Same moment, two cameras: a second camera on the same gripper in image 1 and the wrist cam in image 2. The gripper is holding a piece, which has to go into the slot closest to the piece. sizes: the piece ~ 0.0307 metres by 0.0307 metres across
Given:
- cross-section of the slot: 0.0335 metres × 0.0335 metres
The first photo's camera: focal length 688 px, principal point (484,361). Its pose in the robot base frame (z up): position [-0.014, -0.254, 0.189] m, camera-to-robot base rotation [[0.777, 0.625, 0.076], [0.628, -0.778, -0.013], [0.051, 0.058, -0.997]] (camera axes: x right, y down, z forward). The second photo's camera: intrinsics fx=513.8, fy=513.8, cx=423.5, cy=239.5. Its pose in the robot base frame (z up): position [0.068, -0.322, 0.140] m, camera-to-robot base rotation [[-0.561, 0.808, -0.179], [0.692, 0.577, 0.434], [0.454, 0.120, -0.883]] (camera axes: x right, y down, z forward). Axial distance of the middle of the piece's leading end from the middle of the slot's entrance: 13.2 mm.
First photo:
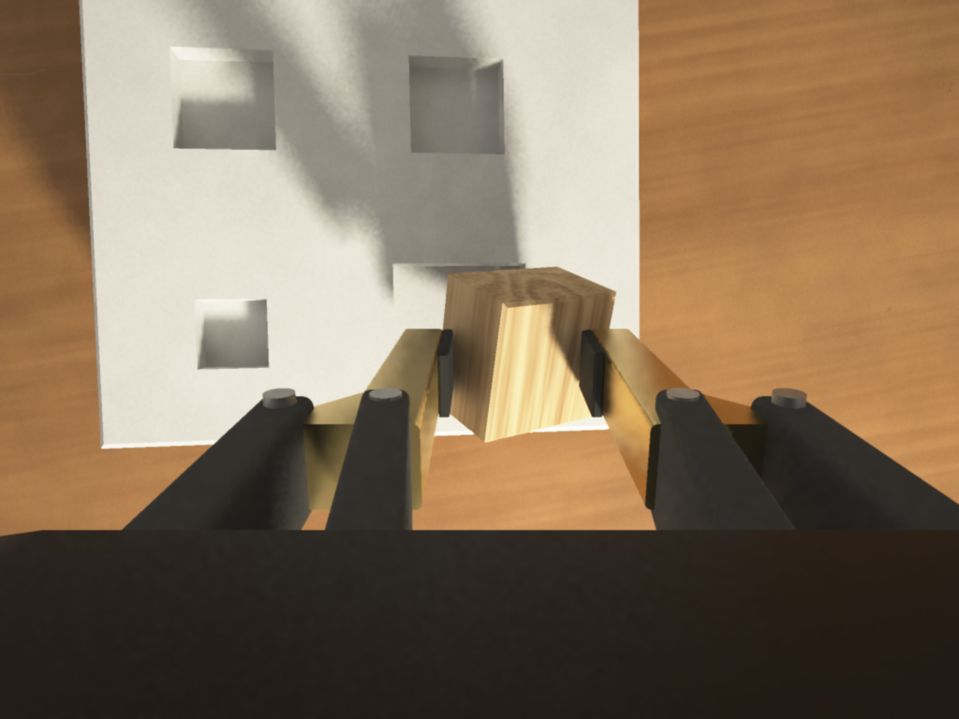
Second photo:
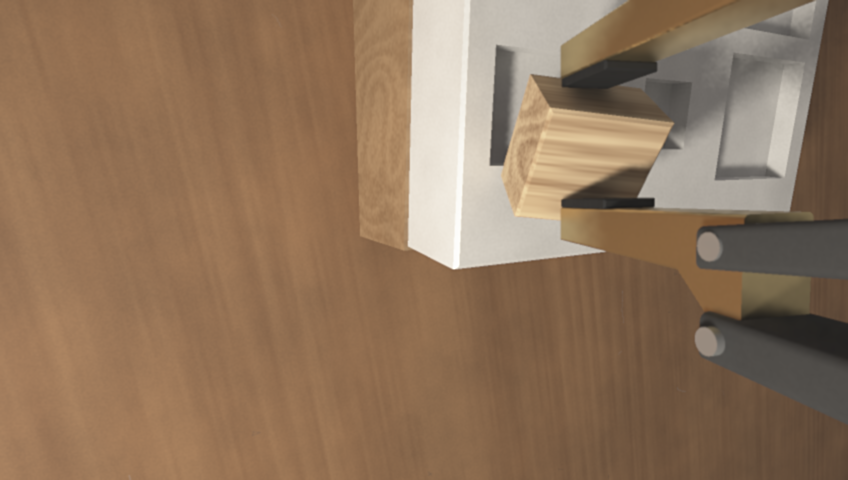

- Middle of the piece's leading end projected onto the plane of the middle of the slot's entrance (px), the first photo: (487,331)
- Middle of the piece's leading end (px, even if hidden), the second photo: (566,132)
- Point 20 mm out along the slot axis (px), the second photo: (587,107)
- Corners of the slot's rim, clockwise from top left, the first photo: (393,263), (525,263), (527,394), (396,398)
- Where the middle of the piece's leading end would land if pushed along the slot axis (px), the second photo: (536,131)
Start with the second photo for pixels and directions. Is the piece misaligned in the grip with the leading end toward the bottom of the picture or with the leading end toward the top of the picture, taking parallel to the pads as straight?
Up
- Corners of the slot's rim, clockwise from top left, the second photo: (495,44), (586,54), (576,164), (489,166)
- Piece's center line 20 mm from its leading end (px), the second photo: (588,170)
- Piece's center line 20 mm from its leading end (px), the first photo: (548,363)
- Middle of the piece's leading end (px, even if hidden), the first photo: (495,331)
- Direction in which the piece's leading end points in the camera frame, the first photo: [-0.56, -0.37, 0.74]
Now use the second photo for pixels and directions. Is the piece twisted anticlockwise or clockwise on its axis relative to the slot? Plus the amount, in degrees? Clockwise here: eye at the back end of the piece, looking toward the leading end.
0°
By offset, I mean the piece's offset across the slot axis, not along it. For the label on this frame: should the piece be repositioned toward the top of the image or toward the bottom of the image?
Top
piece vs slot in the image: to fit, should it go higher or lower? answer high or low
high
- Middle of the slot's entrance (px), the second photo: (538,109)
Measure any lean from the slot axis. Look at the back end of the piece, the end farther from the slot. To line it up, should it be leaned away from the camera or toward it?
Away
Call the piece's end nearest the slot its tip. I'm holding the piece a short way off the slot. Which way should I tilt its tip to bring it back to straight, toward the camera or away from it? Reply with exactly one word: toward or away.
toward
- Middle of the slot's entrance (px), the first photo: (461,330)
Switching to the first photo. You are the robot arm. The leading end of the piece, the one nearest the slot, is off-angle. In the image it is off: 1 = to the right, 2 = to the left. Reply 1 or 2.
2
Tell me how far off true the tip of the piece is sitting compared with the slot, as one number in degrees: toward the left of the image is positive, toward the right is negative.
27°
